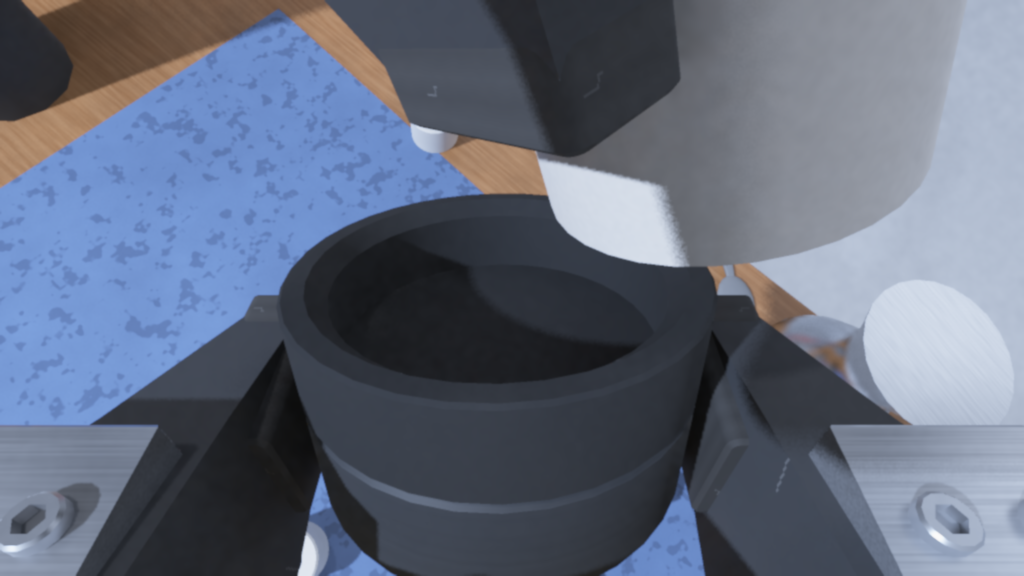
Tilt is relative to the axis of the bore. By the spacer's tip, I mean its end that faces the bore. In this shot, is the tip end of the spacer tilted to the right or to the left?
It's tilted to the right.
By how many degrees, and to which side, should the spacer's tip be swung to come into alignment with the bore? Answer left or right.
14.7 degrees, left
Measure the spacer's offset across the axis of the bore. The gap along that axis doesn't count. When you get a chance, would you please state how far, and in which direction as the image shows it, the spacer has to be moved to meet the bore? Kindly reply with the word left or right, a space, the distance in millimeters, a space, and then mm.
left 22 mm
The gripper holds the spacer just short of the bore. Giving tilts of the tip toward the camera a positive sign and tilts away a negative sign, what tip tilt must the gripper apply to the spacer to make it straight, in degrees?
+11.5°
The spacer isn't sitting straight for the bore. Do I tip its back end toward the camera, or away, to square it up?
Away
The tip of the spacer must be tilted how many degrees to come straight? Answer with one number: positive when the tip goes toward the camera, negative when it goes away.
+11.5°
